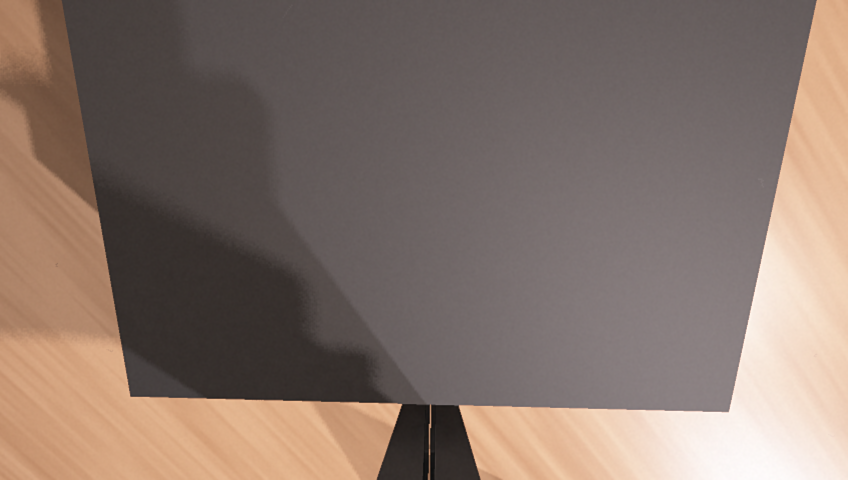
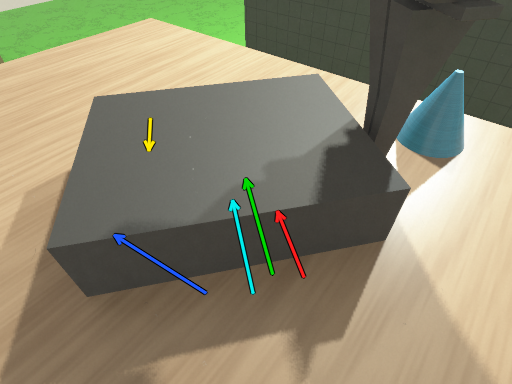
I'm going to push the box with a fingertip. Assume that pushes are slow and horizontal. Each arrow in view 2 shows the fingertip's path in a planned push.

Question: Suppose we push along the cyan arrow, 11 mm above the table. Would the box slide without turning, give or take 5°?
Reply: Yes

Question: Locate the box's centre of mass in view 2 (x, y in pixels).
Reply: (226, 161)
